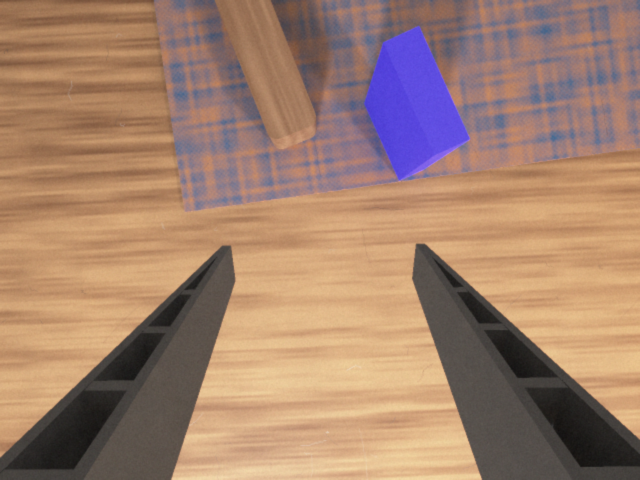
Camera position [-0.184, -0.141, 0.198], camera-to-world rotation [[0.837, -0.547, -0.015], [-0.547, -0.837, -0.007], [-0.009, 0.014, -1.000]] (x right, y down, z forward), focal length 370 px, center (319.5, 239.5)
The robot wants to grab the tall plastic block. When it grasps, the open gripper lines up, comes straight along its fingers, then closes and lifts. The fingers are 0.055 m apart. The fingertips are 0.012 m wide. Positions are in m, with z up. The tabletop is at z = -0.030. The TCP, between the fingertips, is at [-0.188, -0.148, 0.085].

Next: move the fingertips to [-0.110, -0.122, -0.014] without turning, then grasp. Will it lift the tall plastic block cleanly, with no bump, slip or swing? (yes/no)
yes

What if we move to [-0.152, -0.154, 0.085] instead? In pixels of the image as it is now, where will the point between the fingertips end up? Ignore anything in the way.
[434, 213]

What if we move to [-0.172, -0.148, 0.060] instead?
[359, 233]
